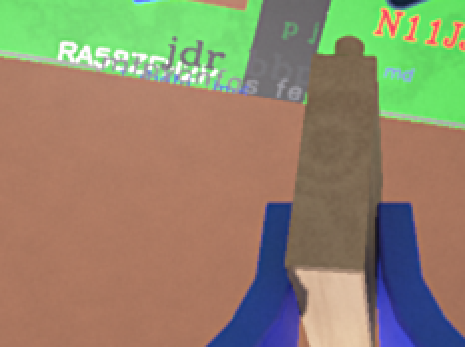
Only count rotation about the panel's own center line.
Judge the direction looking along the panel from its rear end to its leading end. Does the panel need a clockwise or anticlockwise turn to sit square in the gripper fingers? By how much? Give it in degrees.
4° clockwise
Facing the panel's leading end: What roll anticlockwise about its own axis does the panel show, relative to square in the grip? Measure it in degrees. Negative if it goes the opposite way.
-4
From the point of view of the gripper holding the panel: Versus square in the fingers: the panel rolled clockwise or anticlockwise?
Anticlockwise
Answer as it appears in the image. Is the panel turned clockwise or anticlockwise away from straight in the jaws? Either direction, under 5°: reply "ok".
ok
